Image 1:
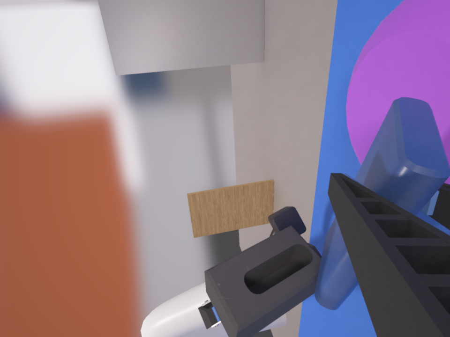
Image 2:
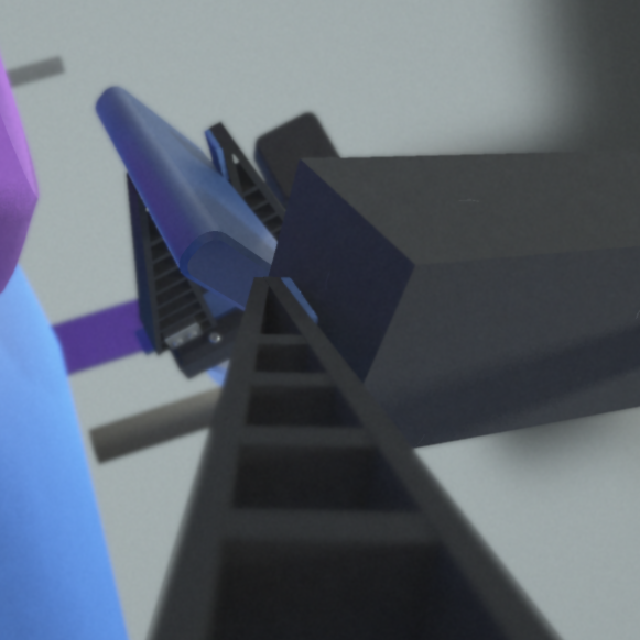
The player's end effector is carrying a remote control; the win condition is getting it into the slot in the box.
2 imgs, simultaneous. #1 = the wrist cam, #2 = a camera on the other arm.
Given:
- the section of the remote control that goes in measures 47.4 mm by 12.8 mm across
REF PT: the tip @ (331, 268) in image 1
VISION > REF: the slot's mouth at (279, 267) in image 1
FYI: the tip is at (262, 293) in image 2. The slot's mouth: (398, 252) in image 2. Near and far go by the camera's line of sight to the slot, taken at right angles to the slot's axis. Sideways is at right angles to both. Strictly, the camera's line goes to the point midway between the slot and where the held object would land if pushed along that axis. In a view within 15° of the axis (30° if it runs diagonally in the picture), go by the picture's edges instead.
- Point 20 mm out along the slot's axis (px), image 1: (285, 250)
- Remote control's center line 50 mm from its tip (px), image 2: (192, 191)
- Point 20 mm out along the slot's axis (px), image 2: (346, 203)
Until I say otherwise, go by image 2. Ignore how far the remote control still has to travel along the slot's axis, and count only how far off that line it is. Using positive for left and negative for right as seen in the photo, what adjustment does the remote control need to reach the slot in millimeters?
-26.9 mm
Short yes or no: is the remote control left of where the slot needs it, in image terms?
Yes
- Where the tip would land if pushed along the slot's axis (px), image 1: (324, 280)
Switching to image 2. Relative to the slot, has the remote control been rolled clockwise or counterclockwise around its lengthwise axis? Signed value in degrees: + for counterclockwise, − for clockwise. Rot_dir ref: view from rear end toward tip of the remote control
35.3
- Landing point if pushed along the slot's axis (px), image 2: (292, 336)
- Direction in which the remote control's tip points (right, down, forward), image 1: [-0.01, 0.75, 0.66]
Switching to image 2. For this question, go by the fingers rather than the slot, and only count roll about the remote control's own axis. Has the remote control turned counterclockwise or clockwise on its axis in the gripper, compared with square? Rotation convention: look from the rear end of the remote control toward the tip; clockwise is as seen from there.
Clockwise
